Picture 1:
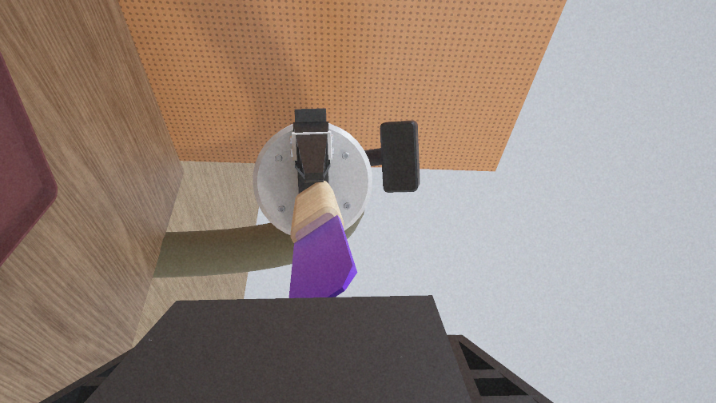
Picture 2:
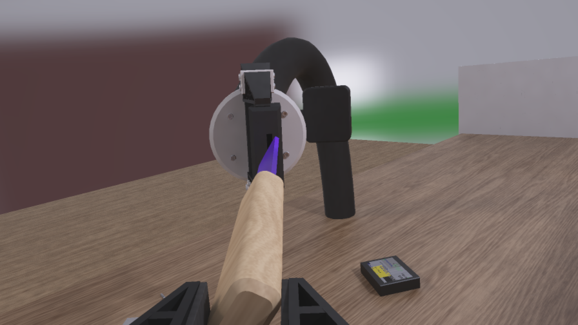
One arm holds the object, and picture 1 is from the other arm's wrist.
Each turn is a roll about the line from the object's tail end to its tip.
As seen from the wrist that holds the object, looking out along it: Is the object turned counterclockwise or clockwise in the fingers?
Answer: Clockwise
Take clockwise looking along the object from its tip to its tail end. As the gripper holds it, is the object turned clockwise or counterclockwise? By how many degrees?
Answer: Counterclockwise, 31°
